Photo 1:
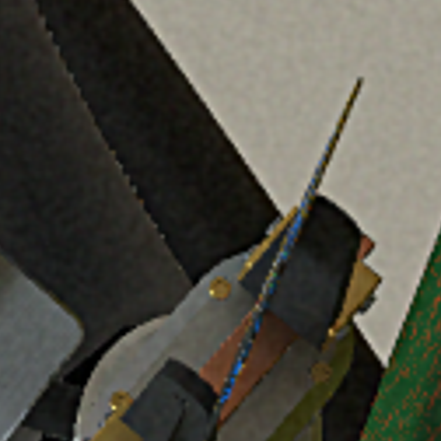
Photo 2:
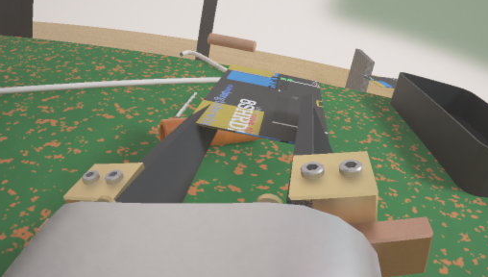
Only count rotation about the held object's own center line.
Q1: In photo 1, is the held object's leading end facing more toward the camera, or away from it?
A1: toward
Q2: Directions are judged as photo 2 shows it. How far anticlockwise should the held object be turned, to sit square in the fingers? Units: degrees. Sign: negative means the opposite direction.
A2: 17
